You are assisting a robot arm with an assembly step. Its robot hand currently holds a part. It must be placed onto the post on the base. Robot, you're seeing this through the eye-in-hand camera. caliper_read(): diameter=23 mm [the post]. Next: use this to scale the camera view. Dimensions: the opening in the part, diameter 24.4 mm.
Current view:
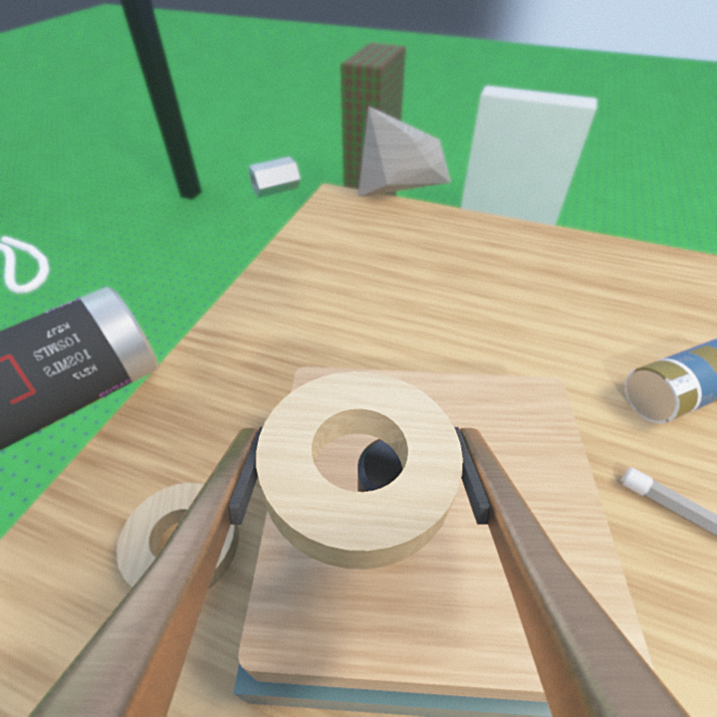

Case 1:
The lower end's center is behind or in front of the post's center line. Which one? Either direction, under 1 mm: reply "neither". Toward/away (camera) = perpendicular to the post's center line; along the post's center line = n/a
In front
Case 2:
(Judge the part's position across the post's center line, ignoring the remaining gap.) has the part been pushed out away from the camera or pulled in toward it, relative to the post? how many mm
pulled in toward the camera, 10.0 mm
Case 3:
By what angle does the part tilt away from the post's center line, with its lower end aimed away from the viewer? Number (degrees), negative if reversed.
-1
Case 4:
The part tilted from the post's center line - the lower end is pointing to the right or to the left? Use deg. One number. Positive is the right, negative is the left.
-2
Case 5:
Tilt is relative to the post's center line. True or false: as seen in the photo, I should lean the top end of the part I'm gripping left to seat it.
True
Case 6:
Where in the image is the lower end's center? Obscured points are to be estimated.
[358, 471]
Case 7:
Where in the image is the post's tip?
[395, 464]
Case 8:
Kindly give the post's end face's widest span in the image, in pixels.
63 px
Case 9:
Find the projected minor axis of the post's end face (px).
55 px
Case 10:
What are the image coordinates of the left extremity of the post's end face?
[364, 462]
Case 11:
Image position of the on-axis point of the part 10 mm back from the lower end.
[359, 451]
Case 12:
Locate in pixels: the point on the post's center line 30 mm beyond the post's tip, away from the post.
[401, 404]
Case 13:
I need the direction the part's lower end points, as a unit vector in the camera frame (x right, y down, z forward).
[-0.04, 0.68, 0.73]
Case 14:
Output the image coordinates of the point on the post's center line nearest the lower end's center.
[397, 442]
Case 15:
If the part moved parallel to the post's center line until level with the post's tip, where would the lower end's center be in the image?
[358, 492]
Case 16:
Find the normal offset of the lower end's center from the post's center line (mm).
14.4 mm
